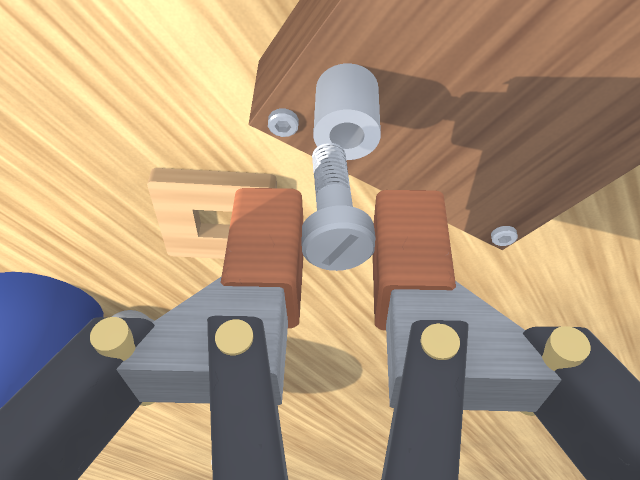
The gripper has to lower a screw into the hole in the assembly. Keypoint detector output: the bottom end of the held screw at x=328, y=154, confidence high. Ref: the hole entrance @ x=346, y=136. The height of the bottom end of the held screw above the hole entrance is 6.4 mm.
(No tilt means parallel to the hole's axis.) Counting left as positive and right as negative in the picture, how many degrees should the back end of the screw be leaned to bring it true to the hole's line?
6°
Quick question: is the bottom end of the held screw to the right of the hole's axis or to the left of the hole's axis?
Left
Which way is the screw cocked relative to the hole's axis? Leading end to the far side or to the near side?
Far side
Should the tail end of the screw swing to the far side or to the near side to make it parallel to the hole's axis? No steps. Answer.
Far side
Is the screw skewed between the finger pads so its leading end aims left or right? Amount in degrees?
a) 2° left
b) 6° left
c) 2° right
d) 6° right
b
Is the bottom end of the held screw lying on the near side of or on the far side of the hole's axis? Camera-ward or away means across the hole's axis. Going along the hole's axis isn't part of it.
Near side
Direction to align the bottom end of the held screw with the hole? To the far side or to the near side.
Far side
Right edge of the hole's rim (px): x=364, y=136
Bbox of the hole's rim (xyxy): [329, 122, 364, 148]
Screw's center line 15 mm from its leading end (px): x=335, y=218
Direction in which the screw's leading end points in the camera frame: [-0.07, -0.77, 0.64]
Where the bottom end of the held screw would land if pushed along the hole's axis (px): x=329, y=130
